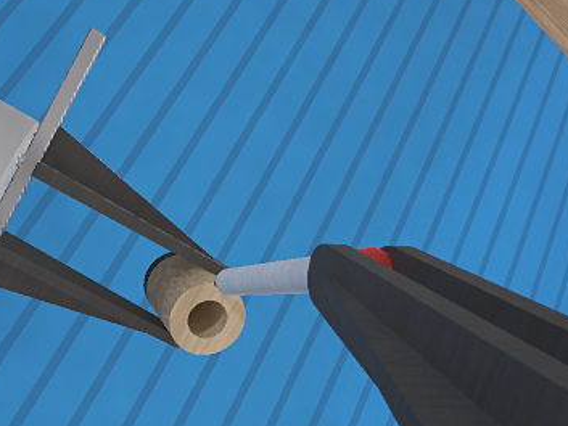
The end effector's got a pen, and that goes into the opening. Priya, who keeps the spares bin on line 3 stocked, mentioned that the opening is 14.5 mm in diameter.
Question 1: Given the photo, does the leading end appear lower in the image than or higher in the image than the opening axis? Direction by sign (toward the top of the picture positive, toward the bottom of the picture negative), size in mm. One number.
+14
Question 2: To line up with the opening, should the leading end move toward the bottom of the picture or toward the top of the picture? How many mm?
Down, 14 mm
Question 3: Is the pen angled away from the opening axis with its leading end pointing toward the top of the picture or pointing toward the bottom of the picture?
Down
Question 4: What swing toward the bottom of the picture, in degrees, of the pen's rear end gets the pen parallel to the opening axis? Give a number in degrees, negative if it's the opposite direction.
+21
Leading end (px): (214, 283)
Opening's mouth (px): (207, 319)
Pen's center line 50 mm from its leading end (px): (284, 277)
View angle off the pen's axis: 21 deg
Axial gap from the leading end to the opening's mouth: 2 mm
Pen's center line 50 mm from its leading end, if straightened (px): (280, 347)
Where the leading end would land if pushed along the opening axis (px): (211, 281)
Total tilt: 21 deg
